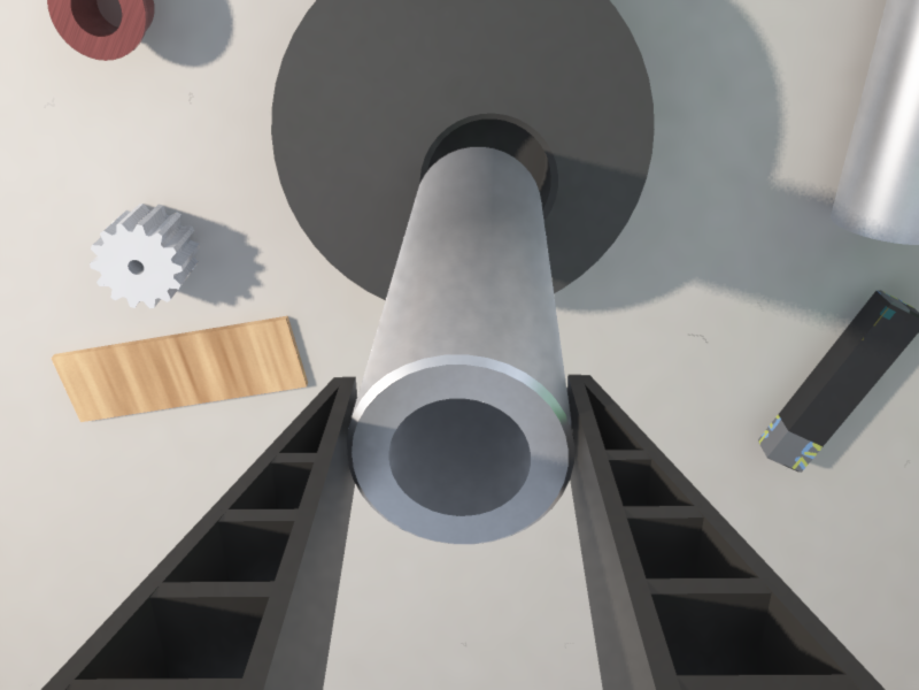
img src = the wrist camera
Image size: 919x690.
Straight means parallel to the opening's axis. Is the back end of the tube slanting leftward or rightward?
It slants leftward.
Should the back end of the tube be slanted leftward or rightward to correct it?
It should be slanted rightward.
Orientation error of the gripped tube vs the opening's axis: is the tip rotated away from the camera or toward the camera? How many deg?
0.2° away
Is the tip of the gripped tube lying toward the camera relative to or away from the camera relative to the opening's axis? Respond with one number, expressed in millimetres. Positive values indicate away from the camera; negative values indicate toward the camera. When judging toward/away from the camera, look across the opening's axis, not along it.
4.4
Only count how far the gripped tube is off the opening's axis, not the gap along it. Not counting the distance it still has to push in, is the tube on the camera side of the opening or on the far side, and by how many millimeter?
On the far side, 4.4 mm.
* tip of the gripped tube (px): [478, 210]
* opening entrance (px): [489, 183]
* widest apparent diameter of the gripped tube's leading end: 126 px
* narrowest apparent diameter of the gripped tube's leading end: 121 px
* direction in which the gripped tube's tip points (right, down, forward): [0.04, -0.47, 0.88]
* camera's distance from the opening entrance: 26.3 cm
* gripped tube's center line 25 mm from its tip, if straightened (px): [479, 239]
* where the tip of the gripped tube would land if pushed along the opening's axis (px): [477, 198]
